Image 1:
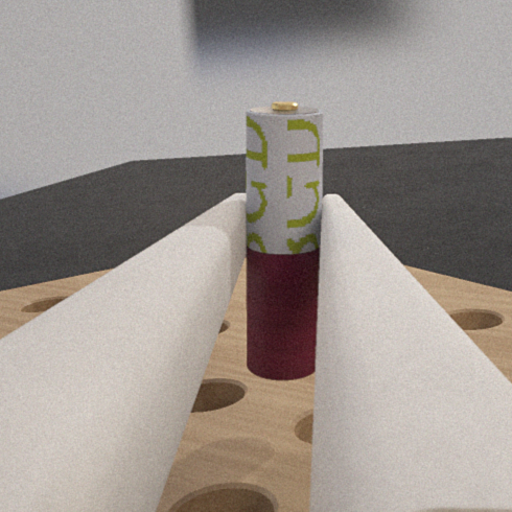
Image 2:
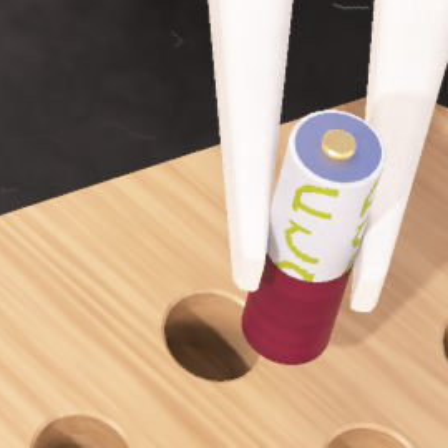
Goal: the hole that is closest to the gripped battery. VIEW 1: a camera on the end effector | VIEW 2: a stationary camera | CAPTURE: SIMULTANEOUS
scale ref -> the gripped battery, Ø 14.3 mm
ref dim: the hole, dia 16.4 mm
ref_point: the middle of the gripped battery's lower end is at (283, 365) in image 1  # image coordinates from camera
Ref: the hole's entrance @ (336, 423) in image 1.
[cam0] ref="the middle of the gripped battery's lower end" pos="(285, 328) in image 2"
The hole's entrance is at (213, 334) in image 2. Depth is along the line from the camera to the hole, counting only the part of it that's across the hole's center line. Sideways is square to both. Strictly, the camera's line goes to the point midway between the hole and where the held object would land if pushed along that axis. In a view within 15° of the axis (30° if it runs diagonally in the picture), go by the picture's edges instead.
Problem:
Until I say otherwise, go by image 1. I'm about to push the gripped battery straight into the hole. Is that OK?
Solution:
No. Swing the gripped battery's tail end 5 degrees to the left and 4 degrees further from the camera, pivoting on its tip. Move the gripped battery 9.3 mm to the right and 2.8 mm nearer to the camera. Then slide it straight in.
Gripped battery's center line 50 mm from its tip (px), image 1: (284, 109)
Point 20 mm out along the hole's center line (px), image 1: (328, 321)
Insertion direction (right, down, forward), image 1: [0.07, 0.99, 0.07]
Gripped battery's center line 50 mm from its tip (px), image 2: (338, 147)
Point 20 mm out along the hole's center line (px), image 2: (241, 277)
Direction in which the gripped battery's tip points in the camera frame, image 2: [0.01, 0.67, 0.74]
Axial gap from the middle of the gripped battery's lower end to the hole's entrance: 11.3 mm
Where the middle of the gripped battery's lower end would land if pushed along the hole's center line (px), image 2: (269, 360)
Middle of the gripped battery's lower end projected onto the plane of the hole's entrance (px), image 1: (287, 421)

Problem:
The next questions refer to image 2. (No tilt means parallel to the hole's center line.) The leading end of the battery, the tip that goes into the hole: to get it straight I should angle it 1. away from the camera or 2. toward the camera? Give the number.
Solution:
1

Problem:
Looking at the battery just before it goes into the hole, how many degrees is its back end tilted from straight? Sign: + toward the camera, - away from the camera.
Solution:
-2°
